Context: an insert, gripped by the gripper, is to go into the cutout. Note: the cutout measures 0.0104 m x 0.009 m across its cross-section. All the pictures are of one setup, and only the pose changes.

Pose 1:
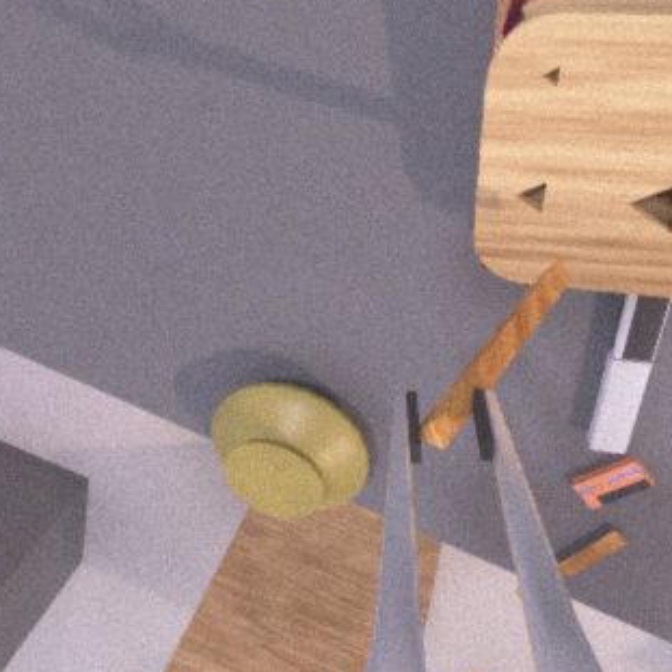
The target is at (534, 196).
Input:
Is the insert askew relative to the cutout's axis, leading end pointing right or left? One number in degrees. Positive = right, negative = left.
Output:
+20
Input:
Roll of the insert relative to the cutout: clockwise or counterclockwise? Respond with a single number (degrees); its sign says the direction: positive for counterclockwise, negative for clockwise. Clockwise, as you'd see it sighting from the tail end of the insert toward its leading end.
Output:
+27
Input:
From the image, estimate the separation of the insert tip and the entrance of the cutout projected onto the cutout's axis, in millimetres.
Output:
23 mm

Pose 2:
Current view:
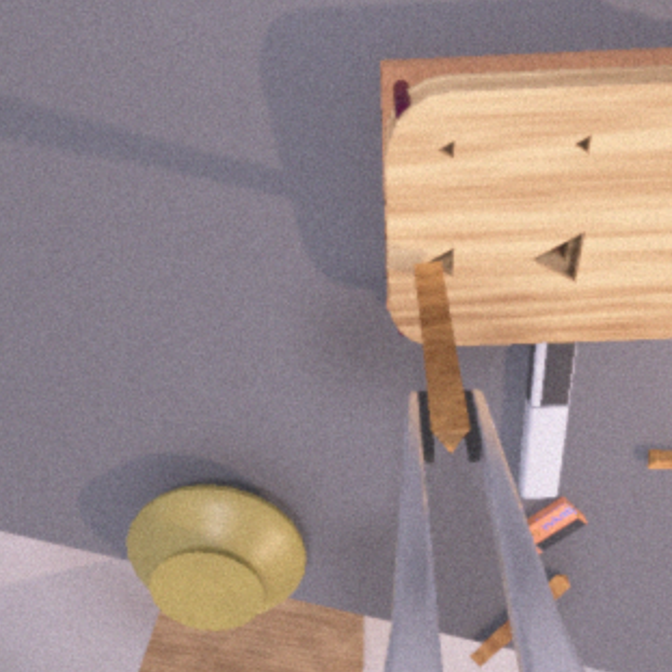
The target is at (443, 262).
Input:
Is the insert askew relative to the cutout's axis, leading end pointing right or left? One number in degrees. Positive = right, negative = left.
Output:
0
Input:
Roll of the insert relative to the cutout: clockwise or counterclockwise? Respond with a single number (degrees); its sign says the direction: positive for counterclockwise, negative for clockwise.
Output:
-27
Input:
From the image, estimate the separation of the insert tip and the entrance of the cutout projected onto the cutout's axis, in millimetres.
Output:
4 mm

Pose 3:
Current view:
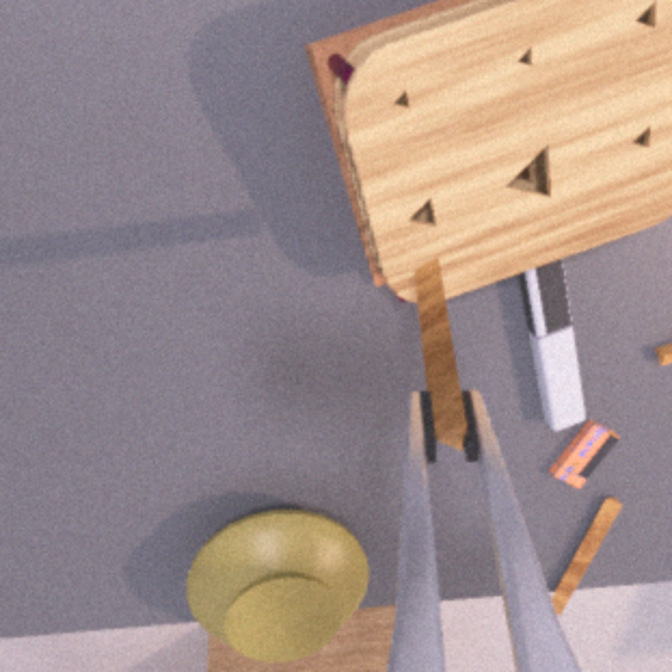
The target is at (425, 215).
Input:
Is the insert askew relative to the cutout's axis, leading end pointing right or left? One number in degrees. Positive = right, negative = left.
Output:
+14
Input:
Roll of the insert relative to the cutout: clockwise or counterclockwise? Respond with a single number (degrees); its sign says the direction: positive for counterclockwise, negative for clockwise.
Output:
-13
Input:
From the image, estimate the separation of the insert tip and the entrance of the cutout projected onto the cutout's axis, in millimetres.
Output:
15 mm

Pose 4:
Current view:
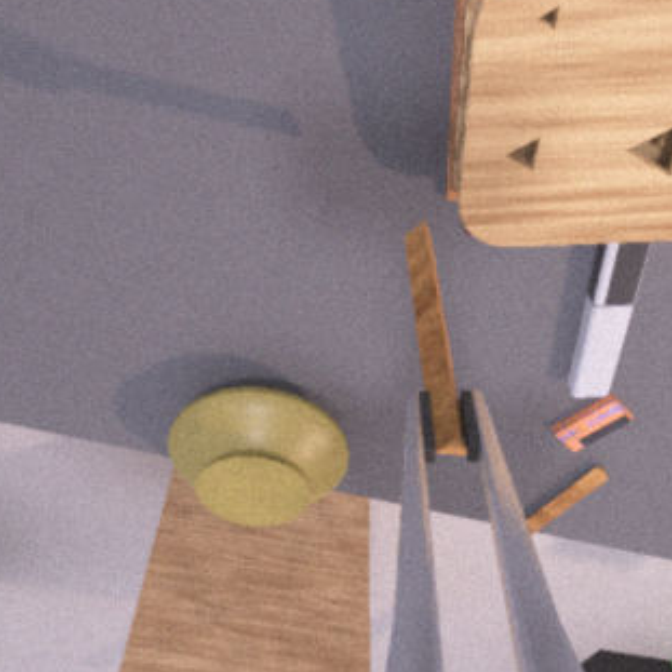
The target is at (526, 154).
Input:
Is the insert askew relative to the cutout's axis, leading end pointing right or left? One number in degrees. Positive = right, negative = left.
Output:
-3
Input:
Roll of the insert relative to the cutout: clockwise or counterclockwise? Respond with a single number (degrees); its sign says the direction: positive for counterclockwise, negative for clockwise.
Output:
+16
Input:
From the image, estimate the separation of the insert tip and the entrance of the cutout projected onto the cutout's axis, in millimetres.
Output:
8 mm

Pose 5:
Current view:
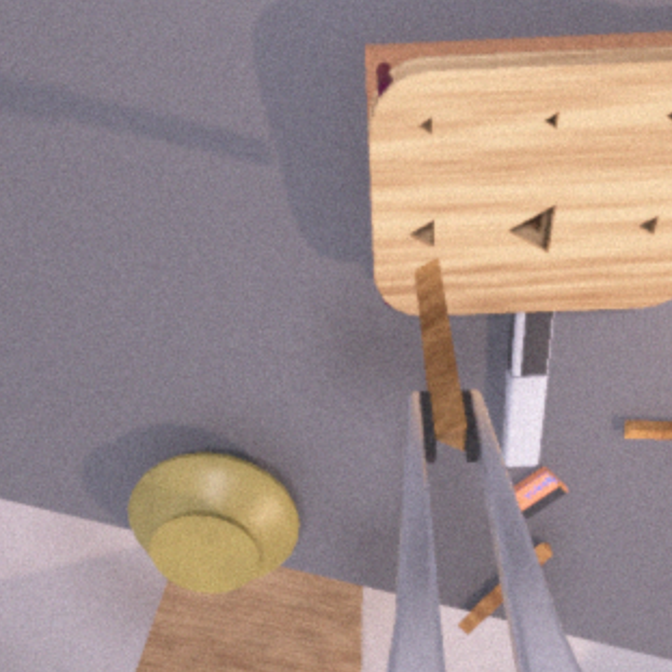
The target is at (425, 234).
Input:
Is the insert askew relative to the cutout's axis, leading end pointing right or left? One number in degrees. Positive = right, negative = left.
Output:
0
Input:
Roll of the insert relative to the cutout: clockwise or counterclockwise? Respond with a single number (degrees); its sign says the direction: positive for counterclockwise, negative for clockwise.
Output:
0
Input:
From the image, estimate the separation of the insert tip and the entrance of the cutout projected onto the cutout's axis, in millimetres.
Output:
23 mm

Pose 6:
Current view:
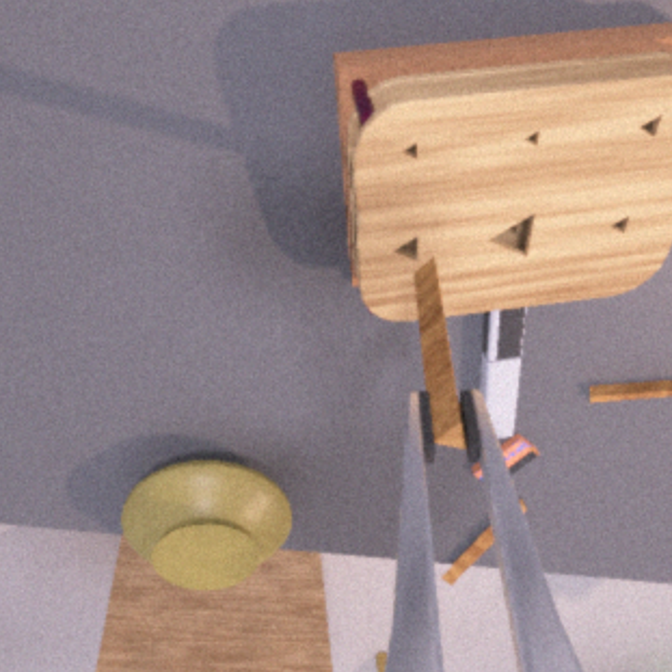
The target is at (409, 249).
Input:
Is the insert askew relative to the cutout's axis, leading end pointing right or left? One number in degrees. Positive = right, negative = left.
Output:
+5
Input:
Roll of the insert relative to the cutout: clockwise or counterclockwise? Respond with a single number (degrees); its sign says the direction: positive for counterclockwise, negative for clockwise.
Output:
+11
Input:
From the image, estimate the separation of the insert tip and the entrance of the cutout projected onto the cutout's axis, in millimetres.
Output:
21 mm

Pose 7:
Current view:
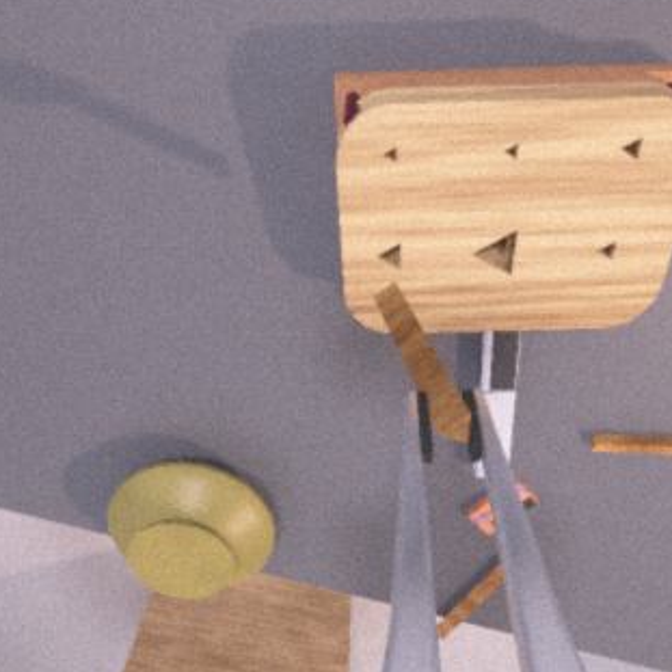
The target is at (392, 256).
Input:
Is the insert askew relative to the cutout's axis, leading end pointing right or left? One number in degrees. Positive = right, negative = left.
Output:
-11
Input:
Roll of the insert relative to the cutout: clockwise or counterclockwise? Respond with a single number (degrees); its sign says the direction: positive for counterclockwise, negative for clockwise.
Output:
+1
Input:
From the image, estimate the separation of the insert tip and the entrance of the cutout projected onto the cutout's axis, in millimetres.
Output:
26 mm

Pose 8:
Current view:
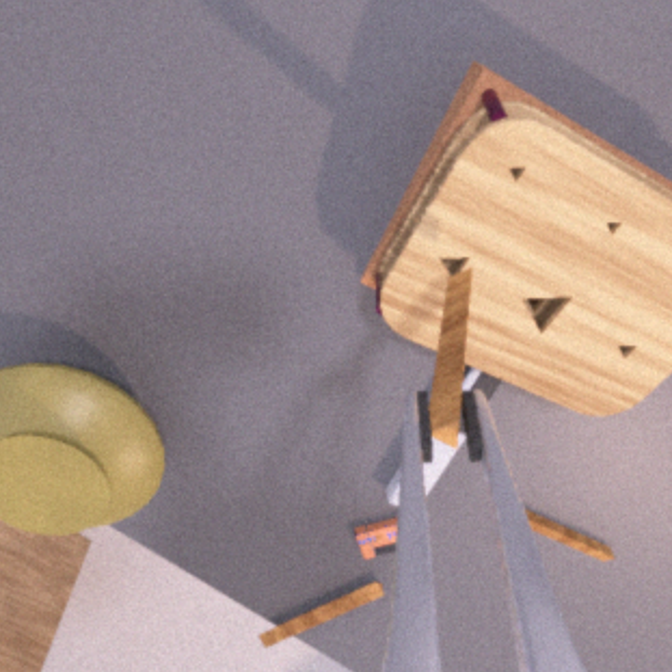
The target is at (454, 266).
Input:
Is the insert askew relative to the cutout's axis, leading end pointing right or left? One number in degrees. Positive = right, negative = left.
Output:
+8
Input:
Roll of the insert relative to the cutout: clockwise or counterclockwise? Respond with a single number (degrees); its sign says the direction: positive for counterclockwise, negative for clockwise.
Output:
+30
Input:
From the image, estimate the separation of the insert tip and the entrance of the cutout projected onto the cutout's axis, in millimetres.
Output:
13 mm
